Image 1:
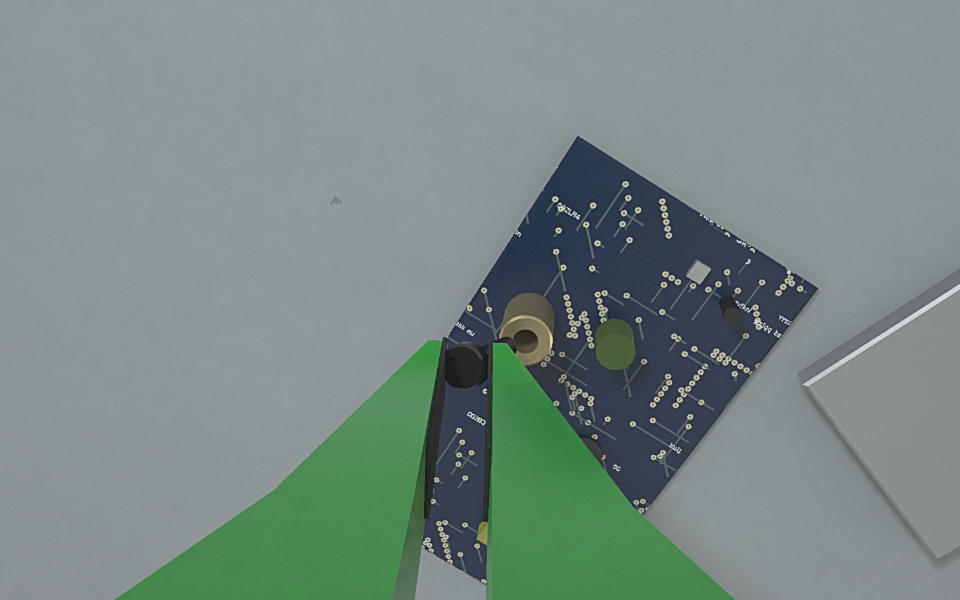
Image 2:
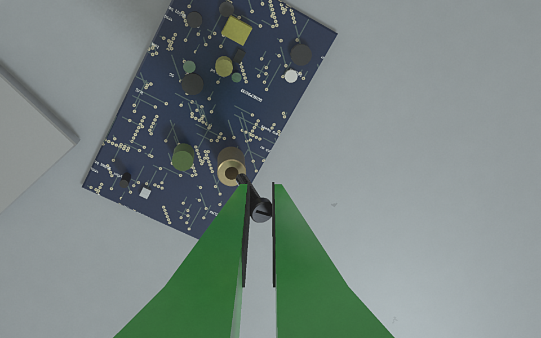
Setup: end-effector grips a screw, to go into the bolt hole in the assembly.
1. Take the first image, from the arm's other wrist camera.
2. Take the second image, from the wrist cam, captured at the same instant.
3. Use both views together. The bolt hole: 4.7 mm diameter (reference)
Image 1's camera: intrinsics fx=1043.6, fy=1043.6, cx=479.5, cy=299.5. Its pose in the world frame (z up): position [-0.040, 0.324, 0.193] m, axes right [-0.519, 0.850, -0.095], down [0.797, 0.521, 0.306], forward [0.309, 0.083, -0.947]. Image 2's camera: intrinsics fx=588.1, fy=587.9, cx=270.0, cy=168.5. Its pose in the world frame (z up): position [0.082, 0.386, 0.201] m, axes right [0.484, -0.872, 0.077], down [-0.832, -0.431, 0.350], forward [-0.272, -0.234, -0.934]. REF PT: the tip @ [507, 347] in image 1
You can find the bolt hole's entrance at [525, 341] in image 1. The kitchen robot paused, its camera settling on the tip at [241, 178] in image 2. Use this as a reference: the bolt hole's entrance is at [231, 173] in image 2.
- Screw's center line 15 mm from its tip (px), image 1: [476, 361]
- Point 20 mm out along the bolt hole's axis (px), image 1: [519, 383]
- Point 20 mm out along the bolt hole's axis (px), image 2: [232, 196]
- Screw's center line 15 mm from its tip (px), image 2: [256, 202]
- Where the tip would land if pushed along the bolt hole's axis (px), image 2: [240, 173]
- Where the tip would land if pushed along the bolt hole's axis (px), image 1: [508, 339]
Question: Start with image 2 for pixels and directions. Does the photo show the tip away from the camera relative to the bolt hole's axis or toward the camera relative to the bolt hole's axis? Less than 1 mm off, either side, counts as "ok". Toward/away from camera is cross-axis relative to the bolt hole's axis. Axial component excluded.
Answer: ok
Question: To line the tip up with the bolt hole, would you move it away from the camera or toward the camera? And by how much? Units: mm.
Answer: 0.3 mm toward
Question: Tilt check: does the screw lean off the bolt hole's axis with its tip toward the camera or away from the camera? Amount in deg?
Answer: 10.8° toward
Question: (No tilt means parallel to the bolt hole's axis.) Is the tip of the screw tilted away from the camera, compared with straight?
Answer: No
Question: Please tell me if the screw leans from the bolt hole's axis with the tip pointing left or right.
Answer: Left
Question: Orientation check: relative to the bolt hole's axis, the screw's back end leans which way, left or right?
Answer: Right
